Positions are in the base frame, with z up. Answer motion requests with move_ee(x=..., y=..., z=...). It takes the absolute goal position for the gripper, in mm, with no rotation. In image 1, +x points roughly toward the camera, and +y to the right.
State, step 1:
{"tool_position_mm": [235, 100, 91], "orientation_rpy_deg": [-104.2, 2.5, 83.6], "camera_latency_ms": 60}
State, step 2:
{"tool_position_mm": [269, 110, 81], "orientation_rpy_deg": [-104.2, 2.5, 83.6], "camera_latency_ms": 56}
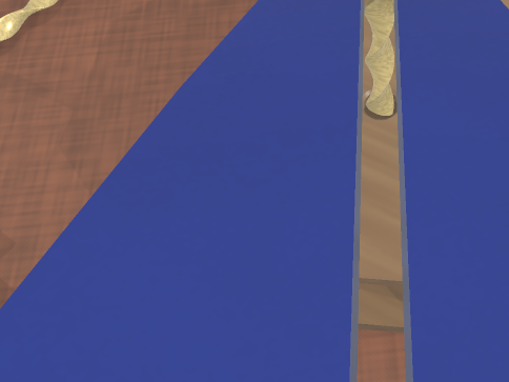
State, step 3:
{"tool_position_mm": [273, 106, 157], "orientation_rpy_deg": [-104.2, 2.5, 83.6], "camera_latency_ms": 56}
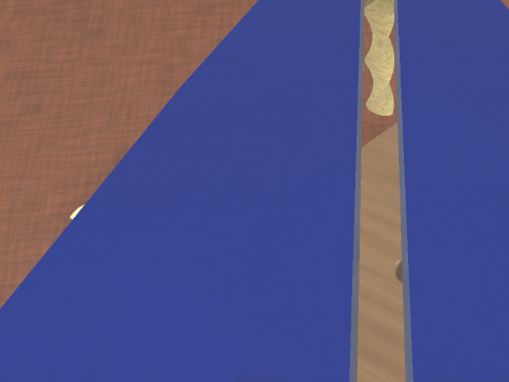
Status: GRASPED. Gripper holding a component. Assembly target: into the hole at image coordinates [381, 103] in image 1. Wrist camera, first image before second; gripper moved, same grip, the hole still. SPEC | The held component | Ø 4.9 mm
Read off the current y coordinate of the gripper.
106 mm

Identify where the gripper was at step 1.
[235, 100, 91]

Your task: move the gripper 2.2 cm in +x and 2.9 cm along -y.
move_ee(x=295, y=77, z=157)
